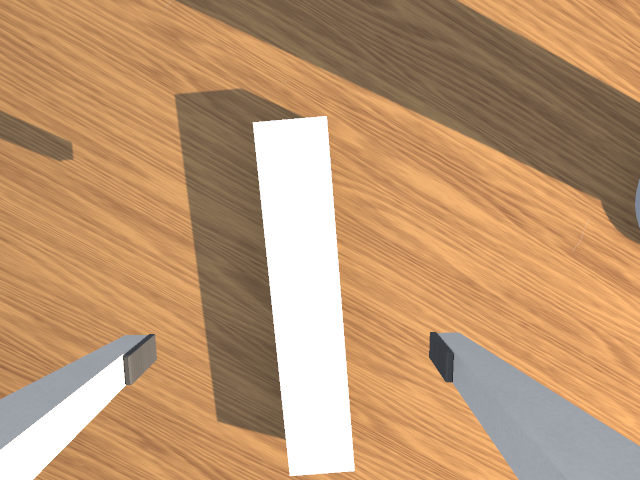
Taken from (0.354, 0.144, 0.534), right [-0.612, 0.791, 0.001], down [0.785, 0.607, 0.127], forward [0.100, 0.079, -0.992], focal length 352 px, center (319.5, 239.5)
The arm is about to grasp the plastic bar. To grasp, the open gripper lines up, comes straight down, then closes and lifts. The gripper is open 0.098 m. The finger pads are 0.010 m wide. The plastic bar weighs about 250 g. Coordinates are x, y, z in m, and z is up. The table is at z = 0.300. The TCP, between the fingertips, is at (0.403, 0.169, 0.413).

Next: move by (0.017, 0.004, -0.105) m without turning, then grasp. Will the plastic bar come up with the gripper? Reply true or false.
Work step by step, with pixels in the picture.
Open fingertips: (220, 301) and (368, 300)
Their height above the table: 0.007 m
Way in: clear.
The fingers overlap it by 0.024 m from their tips.
Width at the pads: 0.041 m
Once gripped, the pads press on it head-on.
Weight: about 250 g
Center of mass: (307, 300), 0.003 m horizontally from the middle of where it's gripped
The pads can hold that.
Answer: true

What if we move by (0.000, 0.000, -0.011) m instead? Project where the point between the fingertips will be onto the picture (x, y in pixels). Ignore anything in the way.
(294, 333)

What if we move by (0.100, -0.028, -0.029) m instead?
(118, 445)

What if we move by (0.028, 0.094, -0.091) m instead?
(394, 403)

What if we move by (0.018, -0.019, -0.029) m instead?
(239, 324)

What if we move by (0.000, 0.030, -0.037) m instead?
(349, 349)

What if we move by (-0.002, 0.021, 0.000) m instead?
(341, 376)

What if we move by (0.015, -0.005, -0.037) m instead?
(270, 328)

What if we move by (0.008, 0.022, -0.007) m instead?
(327, 386)
